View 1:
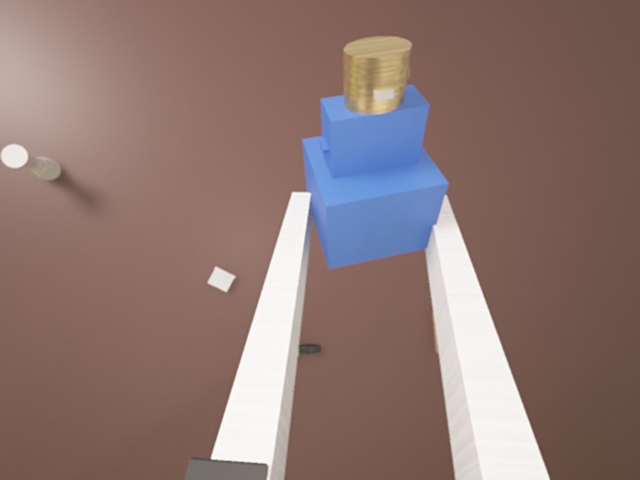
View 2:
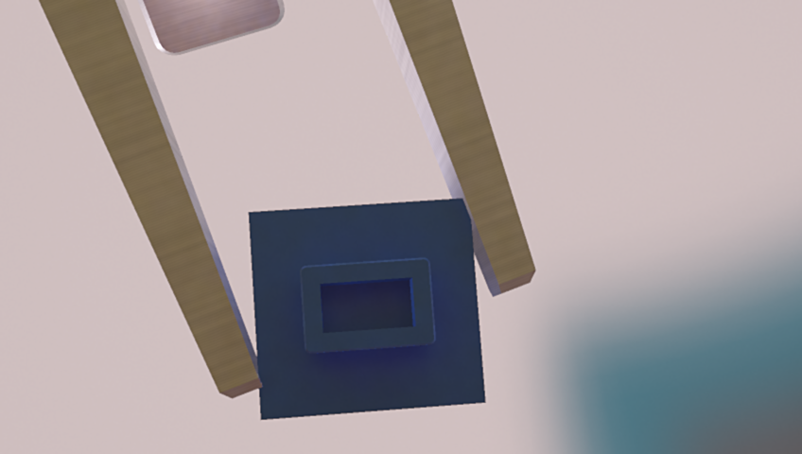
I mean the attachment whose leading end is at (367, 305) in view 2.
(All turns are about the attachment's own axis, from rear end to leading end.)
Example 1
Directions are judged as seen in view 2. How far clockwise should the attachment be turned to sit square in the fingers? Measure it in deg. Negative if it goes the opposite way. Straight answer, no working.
-17
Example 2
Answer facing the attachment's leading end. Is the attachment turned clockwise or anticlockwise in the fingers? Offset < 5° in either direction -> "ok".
Clockwise
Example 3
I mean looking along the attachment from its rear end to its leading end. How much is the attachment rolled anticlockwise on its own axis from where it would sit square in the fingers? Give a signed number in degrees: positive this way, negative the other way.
17
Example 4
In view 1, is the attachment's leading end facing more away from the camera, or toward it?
Away
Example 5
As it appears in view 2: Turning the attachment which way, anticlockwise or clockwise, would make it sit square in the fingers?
Anticlockwise
